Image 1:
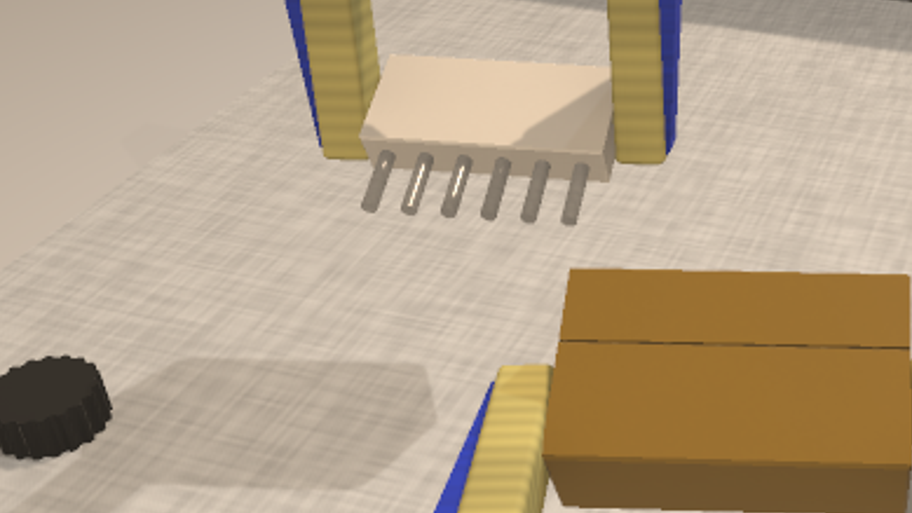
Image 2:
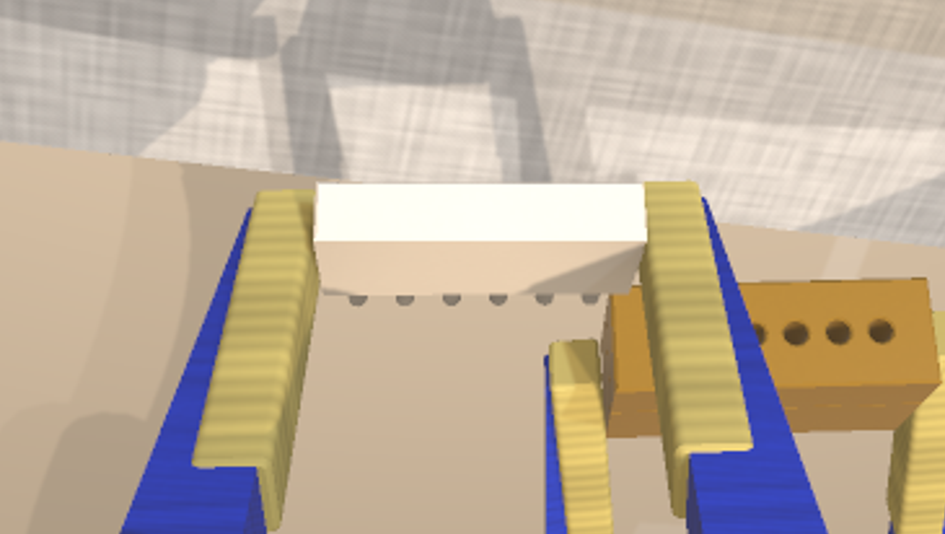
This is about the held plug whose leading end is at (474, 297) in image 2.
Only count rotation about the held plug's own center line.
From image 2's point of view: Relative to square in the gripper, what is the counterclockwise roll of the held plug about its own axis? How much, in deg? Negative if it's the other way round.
0

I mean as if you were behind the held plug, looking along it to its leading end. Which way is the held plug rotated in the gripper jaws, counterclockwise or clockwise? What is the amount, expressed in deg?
0°

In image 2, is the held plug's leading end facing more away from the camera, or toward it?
away

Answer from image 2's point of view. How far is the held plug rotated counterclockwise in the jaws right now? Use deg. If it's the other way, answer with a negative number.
0

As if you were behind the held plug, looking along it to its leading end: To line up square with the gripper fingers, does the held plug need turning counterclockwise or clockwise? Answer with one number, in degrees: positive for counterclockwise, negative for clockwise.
0
